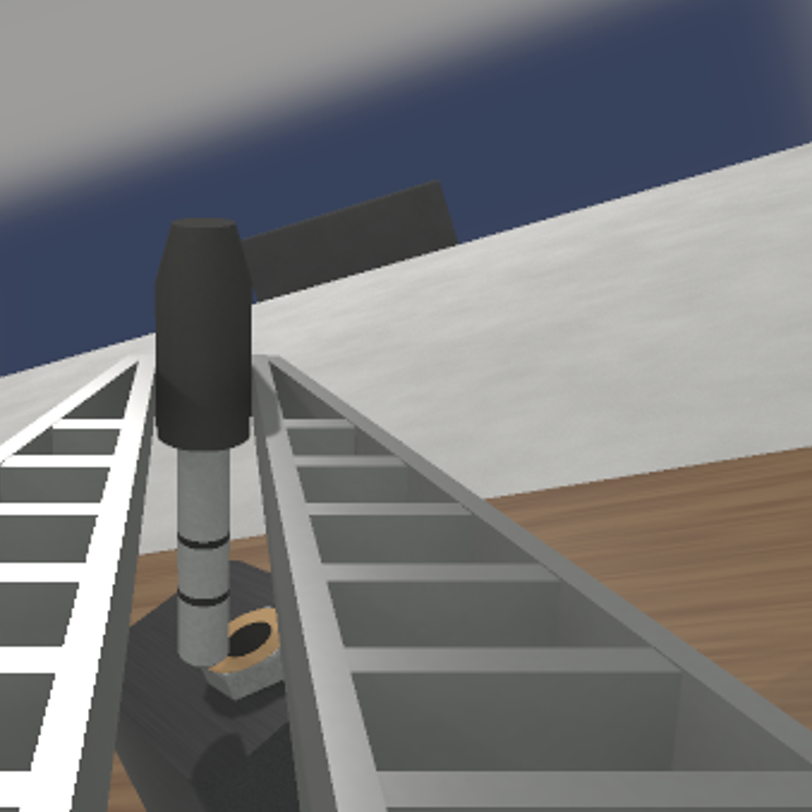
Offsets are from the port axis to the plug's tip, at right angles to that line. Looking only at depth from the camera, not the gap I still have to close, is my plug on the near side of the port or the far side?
It's on the near side.

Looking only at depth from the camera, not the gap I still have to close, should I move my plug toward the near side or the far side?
Toward the far side.

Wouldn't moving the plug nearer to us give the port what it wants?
No

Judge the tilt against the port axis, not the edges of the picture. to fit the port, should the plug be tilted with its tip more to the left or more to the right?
right

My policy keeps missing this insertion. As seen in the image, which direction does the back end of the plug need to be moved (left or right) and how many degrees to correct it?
Left, 23 degrees

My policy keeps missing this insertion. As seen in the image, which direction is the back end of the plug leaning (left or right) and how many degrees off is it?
Right, 23 degrees

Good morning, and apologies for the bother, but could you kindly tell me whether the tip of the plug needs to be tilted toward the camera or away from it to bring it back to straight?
Toward

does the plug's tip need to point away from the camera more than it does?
no

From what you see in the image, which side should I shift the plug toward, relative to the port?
The right
